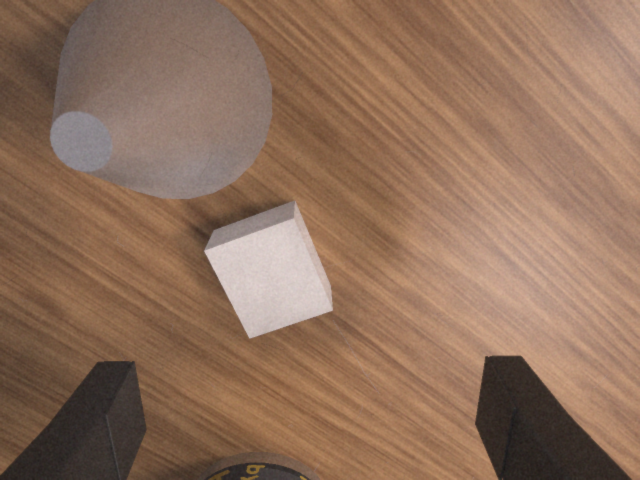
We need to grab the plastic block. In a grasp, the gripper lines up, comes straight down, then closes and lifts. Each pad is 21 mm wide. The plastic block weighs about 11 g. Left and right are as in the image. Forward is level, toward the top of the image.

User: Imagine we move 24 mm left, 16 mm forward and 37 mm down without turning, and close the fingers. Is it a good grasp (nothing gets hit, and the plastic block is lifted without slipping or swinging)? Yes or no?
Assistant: Yes

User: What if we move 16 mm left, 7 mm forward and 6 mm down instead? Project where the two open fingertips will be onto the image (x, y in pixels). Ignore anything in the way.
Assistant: (78, 357) and (412, 352)

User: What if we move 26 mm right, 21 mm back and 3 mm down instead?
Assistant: (254, 448) and (561, 443)

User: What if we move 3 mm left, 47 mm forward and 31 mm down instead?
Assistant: (139, 172) and (451, 170)

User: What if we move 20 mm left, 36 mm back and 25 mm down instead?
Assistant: (116, 435) and (376, 431)

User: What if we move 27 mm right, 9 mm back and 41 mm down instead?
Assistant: (267, 332) and (518, 328)

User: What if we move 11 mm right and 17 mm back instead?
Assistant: (193, 449) and (512, 443)
